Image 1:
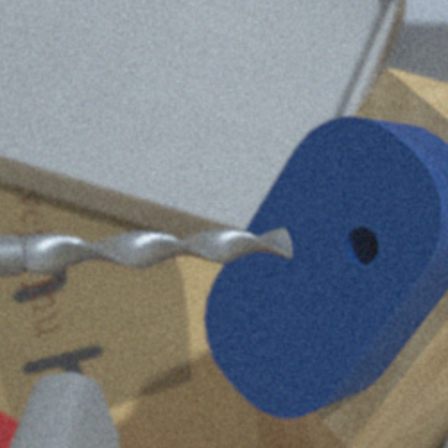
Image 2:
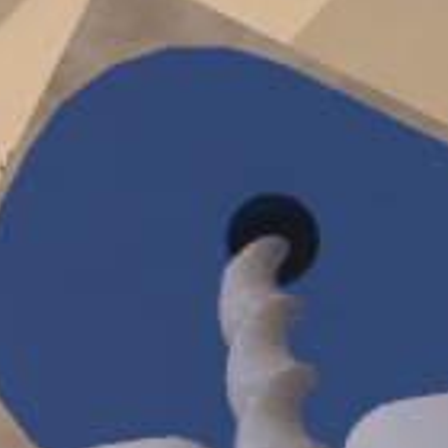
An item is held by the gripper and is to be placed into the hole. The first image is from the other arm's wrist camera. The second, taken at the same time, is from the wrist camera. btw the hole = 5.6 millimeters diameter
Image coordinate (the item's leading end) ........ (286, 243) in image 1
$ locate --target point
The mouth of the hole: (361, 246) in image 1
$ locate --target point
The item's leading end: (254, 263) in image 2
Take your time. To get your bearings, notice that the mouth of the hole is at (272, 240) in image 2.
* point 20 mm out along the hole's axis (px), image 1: (280, 256)

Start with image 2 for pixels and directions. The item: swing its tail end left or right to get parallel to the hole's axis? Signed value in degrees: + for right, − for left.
-3

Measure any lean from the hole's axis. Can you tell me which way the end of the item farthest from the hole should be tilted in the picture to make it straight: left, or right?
Left
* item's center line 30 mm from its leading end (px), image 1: (54, 253)

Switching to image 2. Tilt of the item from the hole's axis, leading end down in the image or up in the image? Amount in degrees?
up, 19°

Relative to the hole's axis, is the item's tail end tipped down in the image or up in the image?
down
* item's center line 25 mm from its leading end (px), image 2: (278, 419)
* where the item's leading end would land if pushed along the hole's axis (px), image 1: (349, 237)
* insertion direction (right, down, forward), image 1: [0.50, -0.12, 0.86]

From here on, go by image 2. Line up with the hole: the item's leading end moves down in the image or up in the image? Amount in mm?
up, 2.2 mm

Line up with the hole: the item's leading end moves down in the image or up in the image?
up
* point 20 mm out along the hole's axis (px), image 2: (268, 218)
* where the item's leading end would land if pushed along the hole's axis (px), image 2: (259, 276)

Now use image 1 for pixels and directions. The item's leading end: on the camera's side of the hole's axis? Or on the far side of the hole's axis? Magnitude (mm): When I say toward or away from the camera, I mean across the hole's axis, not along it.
far side, 1.8 mm

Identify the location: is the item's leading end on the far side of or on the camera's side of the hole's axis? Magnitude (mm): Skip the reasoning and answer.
far side, 1.8 mm
